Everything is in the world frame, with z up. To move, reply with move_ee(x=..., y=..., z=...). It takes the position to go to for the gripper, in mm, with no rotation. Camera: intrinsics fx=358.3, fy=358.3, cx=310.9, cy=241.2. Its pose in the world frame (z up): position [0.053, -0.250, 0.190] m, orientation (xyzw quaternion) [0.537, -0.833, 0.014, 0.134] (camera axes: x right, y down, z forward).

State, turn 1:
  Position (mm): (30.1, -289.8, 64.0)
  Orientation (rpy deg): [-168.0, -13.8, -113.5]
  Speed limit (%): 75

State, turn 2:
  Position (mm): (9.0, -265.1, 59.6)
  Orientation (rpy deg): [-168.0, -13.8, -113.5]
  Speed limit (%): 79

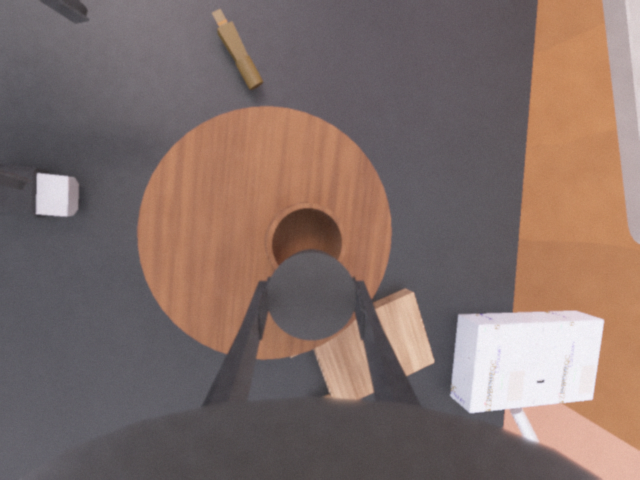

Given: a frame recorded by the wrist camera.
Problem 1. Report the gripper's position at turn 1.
(30.1, -289.8, 64.0)
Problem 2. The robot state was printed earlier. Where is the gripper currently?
(9.0, -265.1, 59.6)
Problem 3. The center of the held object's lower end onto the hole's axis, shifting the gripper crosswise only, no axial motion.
move_ee(x=23.3, y=-270.6, z=59.6)
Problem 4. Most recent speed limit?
79%
